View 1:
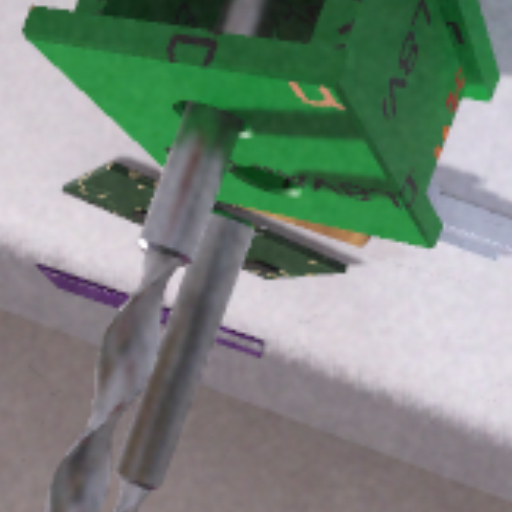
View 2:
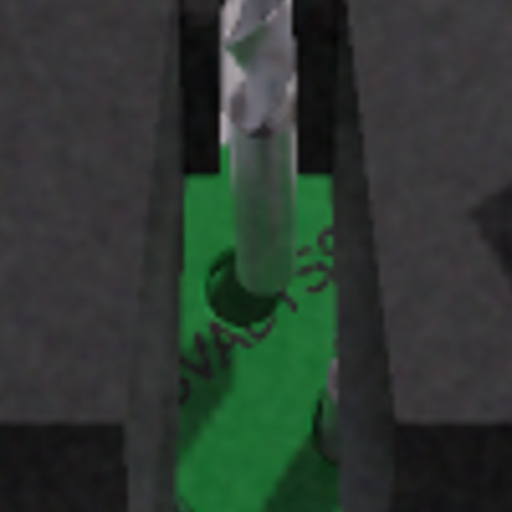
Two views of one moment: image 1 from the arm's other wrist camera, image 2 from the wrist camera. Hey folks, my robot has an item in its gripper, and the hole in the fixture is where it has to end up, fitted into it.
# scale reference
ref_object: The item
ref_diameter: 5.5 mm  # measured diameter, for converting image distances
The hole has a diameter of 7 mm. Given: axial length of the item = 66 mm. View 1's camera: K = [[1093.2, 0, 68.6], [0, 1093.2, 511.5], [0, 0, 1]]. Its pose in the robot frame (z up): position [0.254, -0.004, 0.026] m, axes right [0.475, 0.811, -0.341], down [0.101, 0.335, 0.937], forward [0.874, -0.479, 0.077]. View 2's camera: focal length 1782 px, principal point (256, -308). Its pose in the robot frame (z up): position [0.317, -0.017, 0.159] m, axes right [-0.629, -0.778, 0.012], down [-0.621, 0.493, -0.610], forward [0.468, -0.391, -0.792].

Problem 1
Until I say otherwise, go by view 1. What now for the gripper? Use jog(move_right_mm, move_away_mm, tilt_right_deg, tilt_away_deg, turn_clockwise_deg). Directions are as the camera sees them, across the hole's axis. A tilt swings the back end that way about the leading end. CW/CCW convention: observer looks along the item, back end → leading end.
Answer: jog(2.1, 0.3, 0, -5, 0)

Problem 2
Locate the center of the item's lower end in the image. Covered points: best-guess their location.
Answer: (231, 217)

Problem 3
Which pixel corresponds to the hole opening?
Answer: (266, 181)

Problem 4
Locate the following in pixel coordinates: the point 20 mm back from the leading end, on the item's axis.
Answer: (166, 398)

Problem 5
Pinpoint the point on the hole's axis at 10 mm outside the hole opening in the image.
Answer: (232, 272)

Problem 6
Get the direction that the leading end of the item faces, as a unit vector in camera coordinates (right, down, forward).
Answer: [0.33, -0.93, -0.16]

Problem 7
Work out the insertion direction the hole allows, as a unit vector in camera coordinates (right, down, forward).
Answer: [0.34, -0.94, -0.08]

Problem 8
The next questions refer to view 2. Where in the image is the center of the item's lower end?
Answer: (266, 268)

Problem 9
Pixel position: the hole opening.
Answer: (242, 287)

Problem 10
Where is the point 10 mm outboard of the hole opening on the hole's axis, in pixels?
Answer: (243, 248)

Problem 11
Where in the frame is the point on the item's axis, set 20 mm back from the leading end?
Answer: (263, 162)

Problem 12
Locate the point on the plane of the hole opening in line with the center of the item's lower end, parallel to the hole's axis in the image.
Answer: (265, 286)

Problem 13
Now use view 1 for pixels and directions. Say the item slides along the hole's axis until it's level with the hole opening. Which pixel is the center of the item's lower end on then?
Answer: (247, 174)
